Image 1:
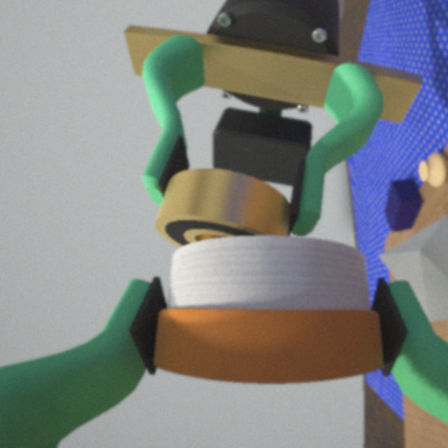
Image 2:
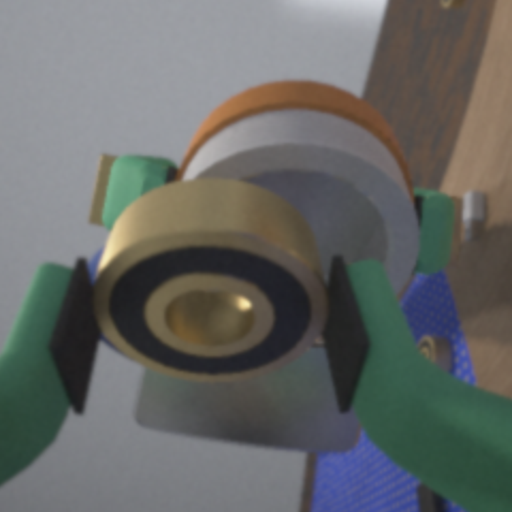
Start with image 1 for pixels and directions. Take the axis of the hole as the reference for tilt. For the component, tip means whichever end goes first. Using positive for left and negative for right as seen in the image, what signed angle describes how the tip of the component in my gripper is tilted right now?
7.1°

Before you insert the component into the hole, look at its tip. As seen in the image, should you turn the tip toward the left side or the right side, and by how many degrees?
The right side, 7.1 degrees

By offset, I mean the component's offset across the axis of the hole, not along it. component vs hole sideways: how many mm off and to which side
12.4 mm, left

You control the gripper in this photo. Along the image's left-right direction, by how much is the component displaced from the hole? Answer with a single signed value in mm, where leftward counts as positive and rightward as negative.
+12.4 mm

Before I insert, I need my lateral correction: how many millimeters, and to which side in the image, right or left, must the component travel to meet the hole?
12.4 mm, right

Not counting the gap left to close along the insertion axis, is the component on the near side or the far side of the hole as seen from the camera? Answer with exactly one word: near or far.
far
